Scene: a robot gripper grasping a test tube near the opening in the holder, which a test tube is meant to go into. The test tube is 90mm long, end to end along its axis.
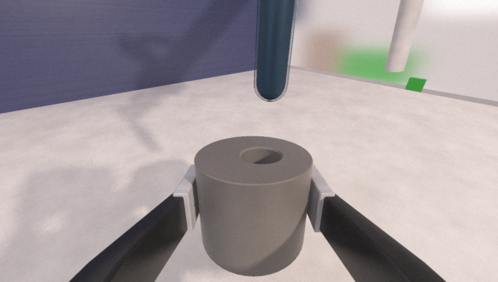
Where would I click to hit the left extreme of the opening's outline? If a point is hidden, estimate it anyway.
(241,153)
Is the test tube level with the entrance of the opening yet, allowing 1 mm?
No
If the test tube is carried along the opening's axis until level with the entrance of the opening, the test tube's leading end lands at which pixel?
(267,150)
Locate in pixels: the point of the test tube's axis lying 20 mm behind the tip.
(273,50)
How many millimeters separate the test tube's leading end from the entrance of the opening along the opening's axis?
22.8 mm
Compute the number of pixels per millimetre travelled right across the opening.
2.2
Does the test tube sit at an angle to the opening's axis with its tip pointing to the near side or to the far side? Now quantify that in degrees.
5° to the far side
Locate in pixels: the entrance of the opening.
(261,154)
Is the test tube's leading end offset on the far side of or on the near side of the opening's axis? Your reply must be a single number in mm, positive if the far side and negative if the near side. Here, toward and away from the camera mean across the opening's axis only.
5.0
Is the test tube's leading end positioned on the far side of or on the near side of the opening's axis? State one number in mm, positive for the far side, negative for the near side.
5.0
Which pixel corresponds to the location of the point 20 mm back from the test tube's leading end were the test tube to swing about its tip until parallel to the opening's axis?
(271,50)
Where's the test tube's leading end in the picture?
(269,101)
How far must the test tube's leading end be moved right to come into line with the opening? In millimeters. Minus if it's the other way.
-3.0
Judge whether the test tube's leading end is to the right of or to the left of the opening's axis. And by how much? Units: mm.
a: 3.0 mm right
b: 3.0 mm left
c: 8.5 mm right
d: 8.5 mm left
a
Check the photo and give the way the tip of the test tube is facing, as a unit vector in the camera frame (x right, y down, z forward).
[-0.04, 0.91, 0.42]
